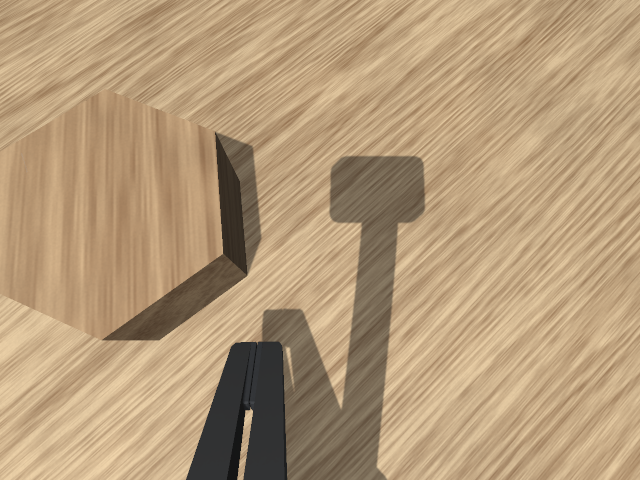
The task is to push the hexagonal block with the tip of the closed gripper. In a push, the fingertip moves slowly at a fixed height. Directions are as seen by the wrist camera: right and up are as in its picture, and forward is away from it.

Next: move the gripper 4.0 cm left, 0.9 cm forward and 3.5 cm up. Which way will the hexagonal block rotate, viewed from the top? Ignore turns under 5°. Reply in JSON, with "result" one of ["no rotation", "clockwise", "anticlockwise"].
{"result": "no rotation"}

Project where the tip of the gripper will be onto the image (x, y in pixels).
(141, 230)

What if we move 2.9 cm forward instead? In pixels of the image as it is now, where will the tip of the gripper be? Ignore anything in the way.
(270, 324)

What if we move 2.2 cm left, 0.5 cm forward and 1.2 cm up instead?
(191, 303)

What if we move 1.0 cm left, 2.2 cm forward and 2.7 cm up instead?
(239, 254)

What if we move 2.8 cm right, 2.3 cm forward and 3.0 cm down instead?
(344, 410)

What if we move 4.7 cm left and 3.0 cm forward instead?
(147, 323)

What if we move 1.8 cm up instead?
(257, 285)

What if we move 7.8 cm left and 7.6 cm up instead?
(3, 96)
